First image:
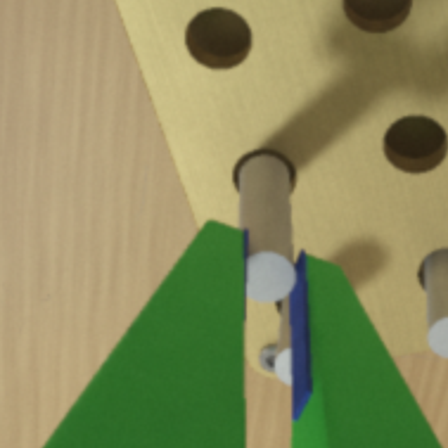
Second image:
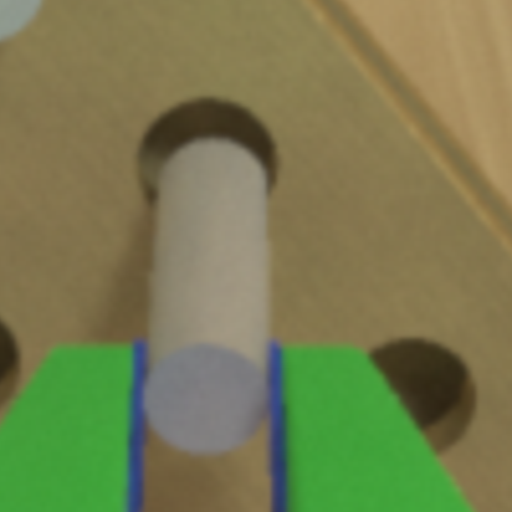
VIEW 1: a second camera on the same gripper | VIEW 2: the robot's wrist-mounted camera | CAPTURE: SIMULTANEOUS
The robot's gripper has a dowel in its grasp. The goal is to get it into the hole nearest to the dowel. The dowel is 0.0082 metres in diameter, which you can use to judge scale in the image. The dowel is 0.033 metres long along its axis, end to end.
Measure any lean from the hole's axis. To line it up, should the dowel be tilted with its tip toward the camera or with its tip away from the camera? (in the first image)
Tilt it 4° with its tip toward the camera.
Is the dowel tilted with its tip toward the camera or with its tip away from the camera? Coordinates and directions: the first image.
It's tilted 4° with its tip away from the camera.
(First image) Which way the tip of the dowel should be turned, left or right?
It should be turned to the right.
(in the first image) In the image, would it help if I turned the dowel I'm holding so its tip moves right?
Yes
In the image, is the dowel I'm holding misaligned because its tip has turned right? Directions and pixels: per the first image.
No
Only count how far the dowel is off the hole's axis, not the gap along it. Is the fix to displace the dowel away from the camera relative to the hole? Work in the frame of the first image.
Yes
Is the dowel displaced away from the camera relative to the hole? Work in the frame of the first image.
No
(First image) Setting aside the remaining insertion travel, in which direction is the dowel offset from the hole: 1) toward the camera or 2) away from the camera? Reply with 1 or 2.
1
